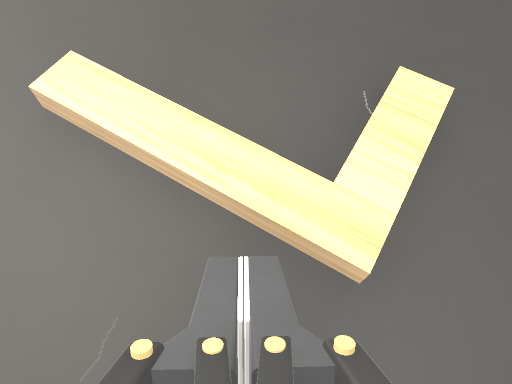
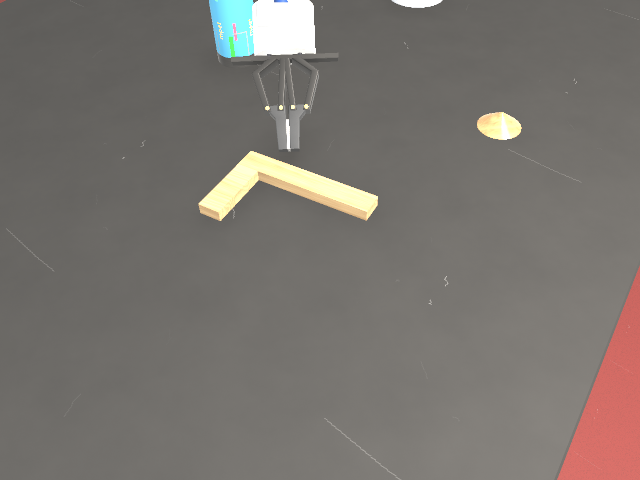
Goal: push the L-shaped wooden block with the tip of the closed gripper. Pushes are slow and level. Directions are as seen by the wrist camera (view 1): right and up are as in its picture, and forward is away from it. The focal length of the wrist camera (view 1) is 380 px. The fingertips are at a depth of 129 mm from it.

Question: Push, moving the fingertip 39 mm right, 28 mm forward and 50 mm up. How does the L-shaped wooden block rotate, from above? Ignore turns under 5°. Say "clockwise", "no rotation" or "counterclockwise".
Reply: counterclockwise

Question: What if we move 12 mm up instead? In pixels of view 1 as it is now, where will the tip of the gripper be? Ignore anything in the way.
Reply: [243, 253]
